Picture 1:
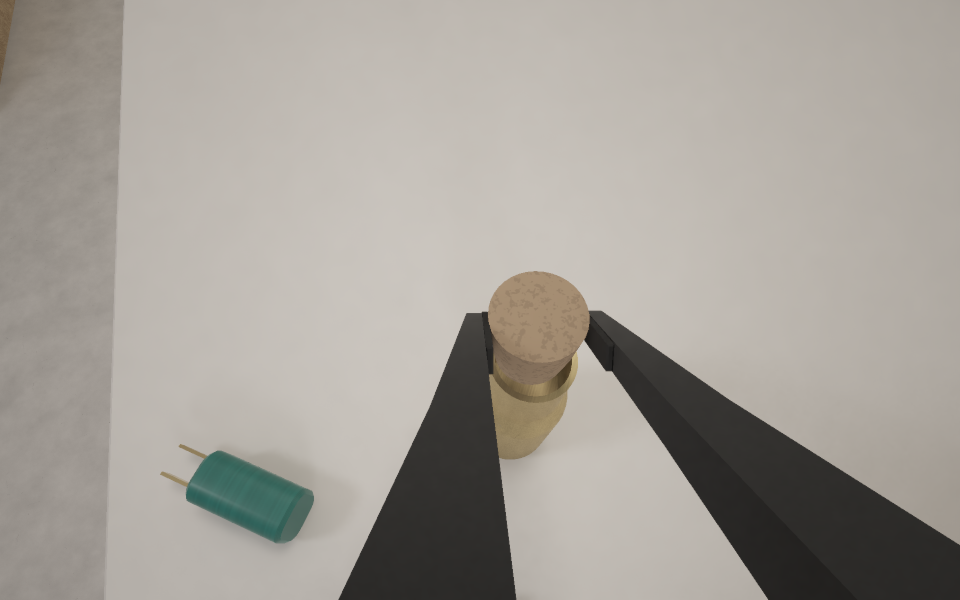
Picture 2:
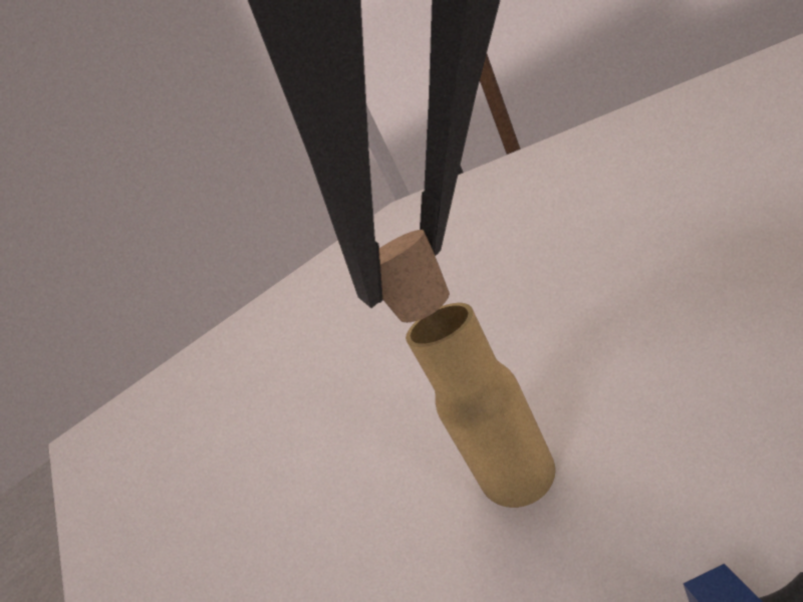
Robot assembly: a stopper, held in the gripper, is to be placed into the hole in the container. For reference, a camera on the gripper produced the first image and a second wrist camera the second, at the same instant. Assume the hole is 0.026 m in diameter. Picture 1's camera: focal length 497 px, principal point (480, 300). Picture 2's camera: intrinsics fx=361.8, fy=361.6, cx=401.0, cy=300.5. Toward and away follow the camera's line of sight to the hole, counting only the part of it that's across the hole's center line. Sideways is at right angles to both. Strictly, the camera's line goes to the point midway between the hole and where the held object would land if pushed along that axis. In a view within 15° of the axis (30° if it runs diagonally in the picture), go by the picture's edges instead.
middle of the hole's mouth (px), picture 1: (533, 358)
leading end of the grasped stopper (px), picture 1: (529, 350)
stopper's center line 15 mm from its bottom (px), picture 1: (534, 331)
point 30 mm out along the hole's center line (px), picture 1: (547, 322)
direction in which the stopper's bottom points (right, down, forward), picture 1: [0.00, 0.46, 0.89]
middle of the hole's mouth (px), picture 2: (438, 323)
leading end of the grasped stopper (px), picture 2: (423, 305)
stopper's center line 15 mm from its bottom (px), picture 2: (405, 273)
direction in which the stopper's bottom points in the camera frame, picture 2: [0.49, 0.80, 0.34]
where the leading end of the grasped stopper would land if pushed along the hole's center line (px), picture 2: (436, 328)
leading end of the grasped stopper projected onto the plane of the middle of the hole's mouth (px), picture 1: (525, 362)
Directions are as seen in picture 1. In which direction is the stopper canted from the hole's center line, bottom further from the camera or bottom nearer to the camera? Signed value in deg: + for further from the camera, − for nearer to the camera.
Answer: 0
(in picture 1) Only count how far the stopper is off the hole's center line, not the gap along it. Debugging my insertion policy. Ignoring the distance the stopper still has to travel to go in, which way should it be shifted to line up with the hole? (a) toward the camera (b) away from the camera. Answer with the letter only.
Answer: b
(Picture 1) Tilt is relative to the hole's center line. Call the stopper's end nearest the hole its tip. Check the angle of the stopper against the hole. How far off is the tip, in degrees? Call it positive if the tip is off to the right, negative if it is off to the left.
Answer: +2°
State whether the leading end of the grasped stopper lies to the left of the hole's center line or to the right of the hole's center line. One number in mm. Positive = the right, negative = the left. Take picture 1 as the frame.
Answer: -2.0
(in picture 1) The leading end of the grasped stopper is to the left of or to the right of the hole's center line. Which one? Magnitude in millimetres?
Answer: 2.0 mm left
